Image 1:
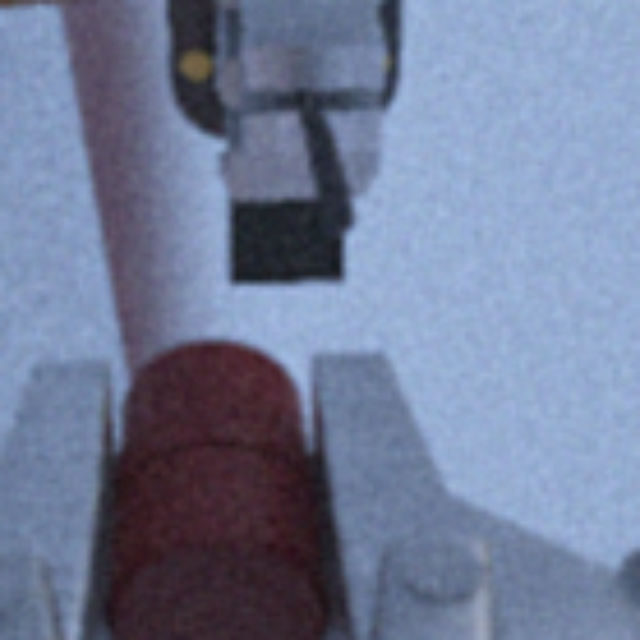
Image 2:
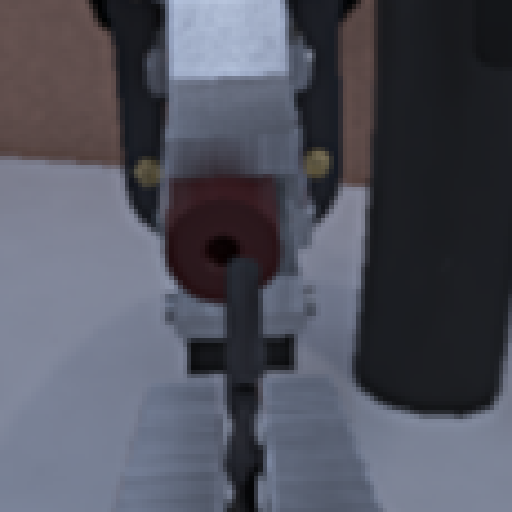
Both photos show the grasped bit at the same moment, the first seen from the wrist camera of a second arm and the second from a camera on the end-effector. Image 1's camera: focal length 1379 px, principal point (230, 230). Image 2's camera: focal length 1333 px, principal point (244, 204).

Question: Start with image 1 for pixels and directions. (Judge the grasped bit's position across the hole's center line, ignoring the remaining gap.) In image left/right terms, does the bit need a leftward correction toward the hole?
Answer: Yes

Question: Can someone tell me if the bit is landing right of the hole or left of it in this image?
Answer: It's landing right of it.

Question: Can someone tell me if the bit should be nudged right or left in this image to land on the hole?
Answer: It should be nudged left.

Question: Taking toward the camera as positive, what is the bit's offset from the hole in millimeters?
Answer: 0.8 mm
